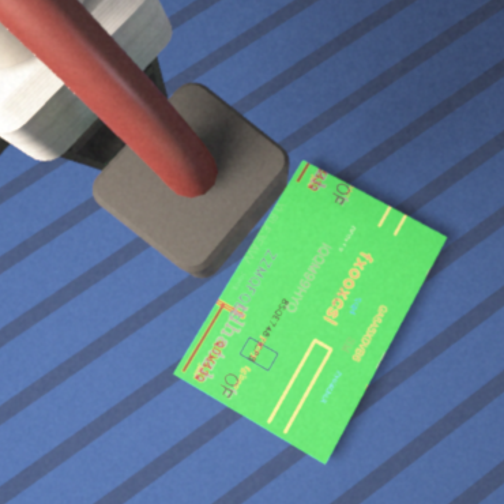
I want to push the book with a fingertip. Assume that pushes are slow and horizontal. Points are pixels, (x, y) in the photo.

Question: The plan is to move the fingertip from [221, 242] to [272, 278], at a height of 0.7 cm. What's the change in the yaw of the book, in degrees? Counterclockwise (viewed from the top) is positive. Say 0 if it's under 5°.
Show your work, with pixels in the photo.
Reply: In the photo, it goes mostly right.
The center of mass is at [314, 305].
The push's line passes through the center of mass.
Pushing right, through the center of mass, slides it with almost no turn.
Answer: 0
